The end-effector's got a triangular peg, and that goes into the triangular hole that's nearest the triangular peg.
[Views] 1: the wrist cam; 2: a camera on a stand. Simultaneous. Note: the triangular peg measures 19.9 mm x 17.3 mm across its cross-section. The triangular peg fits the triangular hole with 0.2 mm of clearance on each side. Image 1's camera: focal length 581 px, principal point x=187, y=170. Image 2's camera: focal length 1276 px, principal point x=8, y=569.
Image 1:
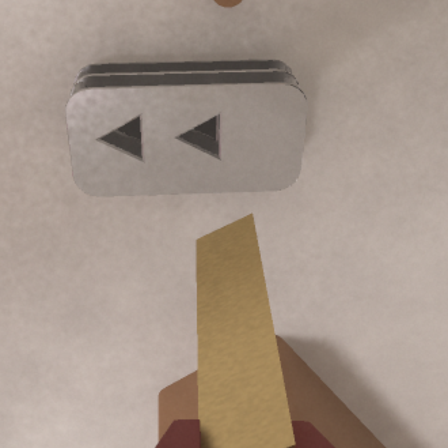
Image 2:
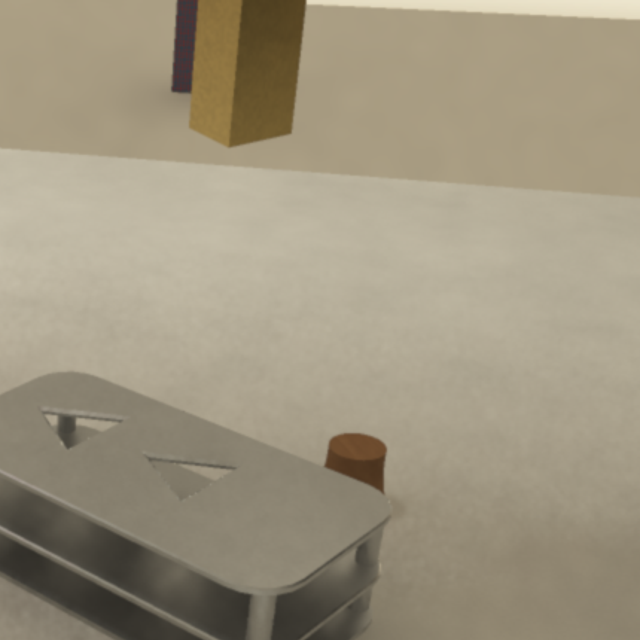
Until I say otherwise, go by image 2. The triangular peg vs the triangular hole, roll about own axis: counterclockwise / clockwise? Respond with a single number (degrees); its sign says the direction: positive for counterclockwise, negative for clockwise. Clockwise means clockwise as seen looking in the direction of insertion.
-1

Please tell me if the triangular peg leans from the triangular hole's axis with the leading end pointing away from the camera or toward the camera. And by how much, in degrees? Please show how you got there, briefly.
If it were straight, the triangular peg would be seen about 75° from end-on
It's seen about 80° from end-on
Its rear end leans 80 - 75 = 5° away from the camera, so its leading end points toward the camera
=> Toward, 5°

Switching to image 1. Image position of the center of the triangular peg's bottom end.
x=232, y=240

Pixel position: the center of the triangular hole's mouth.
x=205, y=136

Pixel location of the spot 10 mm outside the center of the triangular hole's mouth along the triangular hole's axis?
x=207, y=147

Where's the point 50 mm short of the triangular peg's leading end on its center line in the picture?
x=245, y=356

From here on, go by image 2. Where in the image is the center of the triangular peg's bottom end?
x=236, y=136

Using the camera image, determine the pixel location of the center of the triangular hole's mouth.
x=188, y=471

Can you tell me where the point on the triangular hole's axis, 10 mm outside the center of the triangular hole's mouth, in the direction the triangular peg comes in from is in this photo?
x=192, y=432

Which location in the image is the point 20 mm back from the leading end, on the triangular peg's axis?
x=246, y=23

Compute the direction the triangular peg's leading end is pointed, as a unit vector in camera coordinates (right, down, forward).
[-0.01, 0.87, 0.49]

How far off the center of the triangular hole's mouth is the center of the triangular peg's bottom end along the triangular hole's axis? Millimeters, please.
74.4 mm

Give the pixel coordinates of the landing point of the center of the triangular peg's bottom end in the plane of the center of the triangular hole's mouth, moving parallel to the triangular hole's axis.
x=205, y=474

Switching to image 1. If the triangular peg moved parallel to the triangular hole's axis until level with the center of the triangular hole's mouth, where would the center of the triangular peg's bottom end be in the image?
x=213, y=132
